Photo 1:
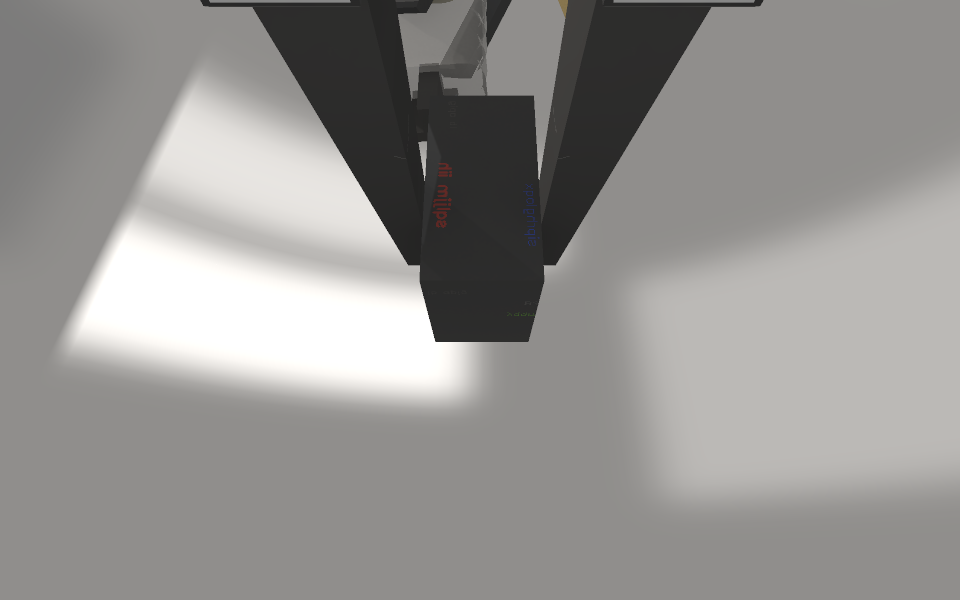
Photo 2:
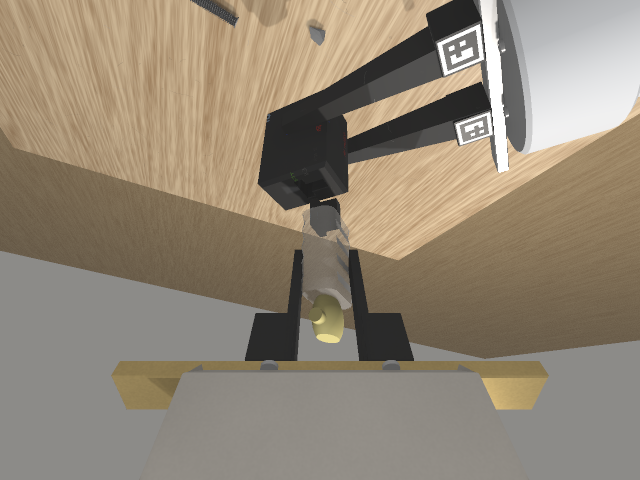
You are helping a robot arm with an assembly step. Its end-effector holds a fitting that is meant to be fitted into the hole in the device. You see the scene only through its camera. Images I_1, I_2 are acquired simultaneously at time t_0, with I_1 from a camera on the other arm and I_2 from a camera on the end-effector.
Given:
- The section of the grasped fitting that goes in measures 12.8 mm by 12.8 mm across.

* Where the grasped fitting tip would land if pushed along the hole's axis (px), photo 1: [431, 127]
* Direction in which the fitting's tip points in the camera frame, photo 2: [0.00, -0.86, 0.51]
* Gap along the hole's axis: 0.7 mm
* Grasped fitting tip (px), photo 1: [431, 125]
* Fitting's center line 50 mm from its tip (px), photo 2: [327, 295]
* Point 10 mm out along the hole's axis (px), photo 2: [312, 203]
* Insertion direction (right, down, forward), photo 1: [0.00, 0.91, -0.41]
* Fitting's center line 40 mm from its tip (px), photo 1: [436, 19]
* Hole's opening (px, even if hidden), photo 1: [483, 128]

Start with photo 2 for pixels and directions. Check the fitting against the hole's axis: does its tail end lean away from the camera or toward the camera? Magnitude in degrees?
Toward, 1°

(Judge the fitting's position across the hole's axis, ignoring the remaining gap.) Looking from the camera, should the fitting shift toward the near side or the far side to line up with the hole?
Near side

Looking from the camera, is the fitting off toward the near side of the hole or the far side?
Far side
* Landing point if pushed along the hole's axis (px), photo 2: [326, 202]
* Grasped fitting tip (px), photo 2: [326, 203]

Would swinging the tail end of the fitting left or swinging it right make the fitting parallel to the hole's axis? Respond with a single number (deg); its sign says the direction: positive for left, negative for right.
+1

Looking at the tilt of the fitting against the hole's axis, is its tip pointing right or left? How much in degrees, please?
Left, 1°

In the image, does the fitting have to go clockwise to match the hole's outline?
No.

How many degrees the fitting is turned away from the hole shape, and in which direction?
5° clockwise
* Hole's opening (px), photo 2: [313, 187]
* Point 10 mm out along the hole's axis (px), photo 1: [483, 100]
